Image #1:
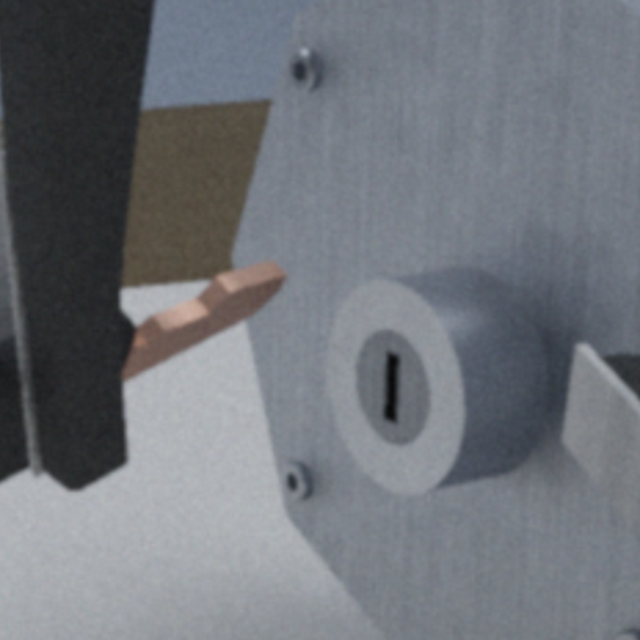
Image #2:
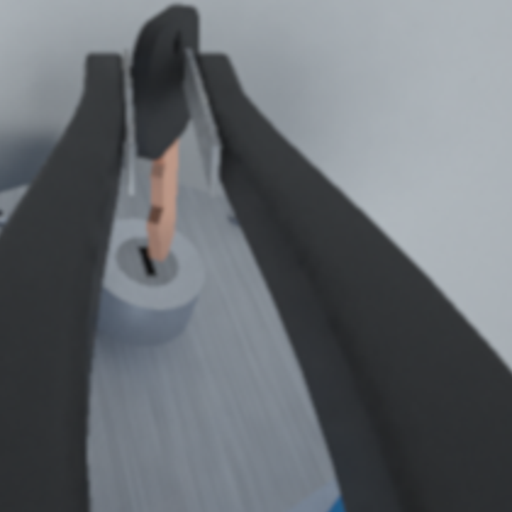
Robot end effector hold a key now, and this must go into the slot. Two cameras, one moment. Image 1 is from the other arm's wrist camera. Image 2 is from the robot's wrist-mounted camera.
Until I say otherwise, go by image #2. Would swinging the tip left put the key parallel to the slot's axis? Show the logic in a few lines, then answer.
Tip at (159, 256)
30 mm back along its center line: (165, 112)
If it were straight, that would be at (200, 132)
The difference has a component of 40.3 px left
At about 5.85 px/mm, that's 40.3 / 5.85 = 6.9 mm
Its back end leans asin(6.9 / 30) = 13° that way, so its tip points right
=> Yes
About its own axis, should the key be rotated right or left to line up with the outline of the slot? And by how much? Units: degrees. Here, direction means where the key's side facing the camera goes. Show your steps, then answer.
Across its tip, its midline runs from (153, 254) to (165, 257)
Matched to the slot, that would run from (153, 256) to (165, 255)
So it's rolled about 38° left
=> Right, 38 deg
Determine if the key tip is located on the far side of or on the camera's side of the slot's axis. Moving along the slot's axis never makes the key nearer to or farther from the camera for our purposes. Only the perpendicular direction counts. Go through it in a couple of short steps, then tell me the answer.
Image #2: tip at (159, 256), slot at (147, 261)
Image #1: tip at (277, 275), slot at (391, 387)
Let g be the gap along the axis, d the offset away from image #2's camera, and s the offset to the right in image #2
s ≈ 2.1 mm
In image #2 it looks 1.6 mm out along the axis: 0.71 g + 0.7 d - 0.01 s = 1.6
In image #1 it looks -15.0 mm across the axis (down is positive): 0.66 d - 0.75 s = -15.0
Solving: g = 22.3 mm, d = -20.3 mm
=> Camera's side
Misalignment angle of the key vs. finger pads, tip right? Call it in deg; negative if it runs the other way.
0
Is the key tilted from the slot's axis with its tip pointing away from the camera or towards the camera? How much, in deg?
Towards, 8 deg
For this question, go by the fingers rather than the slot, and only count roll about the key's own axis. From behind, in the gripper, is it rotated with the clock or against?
with
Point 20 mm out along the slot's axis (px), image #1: (256, 413)
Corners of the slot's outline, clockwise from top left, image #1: (386, 350), (400, 355), (397, 425), (383, 419)
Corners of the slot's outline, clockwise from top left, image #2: (137, 246), (148, 246), (157, 276), (146, 276)
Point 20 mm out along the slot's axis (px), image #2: (167, 196)
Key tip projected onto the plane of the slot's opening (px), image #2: (134, 331)
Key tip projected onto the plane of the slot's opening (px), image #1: (437, 249)
